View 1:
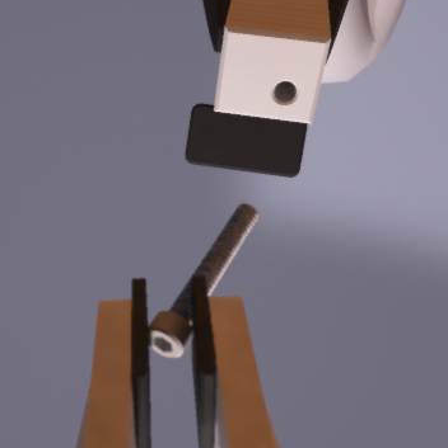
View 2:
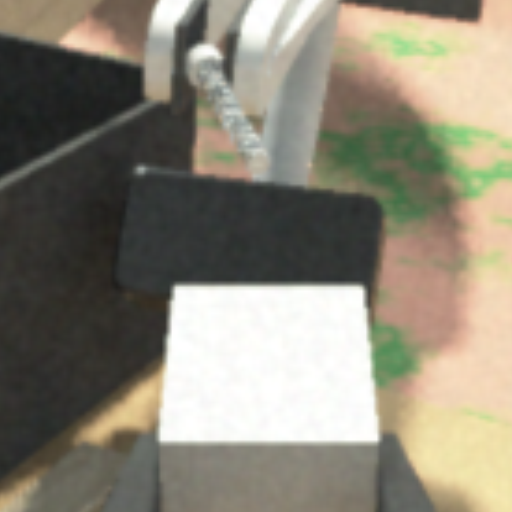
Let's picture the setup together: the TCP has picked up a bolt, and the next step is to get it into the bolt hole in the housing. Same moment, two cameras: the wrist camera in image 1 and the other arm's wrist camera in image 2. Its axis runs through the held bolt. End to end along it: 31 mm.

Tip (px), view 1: (248, 212)
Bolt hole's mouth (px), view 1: (285, 92)
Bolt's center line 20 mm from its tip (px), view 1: (195, 294)
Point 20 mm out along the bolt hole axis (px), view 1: (283, 132)
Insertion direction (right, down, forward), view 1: [0.18, -0.60, 0.78]
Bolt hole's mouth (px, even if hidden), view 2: (300, 334)
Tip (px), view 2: (258, 164)
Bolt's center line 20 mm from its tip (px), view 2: (219, 94)
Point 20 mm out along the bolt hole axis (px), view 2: (298, 258)
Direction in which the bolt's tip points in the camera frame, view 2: [0.32, 0.63, -0.71]
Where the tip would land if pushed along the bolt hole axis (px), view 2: (256, 345)
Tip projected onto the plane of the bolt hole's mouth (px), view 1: (261, 82)

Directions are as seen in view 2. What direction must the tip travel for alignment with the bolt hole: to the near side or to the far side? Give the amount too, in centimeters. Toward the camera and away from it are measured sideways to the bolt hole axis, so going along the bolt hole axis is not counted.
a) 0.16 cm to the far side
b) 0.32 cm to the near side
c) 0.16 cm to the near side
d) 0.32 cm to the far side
c

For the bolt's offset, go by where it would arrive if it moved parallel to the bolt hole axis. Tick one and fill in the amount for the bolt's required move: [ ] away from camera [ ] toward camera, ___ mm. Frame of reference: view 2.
Toward camera, 1.6 mm

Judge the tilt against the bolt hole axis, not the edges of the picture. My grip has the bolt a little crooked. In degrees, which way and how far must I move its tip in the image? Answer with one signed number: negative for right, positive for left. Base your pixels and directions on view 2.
18°

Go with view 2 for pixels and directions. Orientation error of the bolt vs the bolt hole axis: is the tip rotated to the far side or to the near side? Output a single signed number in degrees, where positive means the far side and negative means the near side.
+12

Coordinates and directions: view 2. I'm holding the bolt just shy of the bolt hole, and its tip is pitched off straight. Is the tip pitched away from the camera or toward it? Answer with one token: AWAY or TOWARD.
AWAY

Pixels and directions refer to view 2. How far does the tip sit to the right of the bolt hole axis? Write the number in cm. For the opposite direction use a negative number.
-0.55

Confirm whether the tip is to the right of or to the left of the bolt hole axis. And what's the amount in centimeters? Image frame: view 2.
Left, 0.55 cm

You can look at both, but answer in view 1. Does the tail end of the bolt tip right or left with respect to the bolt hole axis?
Left

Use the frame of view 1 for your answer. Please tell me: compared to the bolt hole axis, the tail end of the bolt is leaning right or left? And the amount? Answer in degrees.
Left, 20°
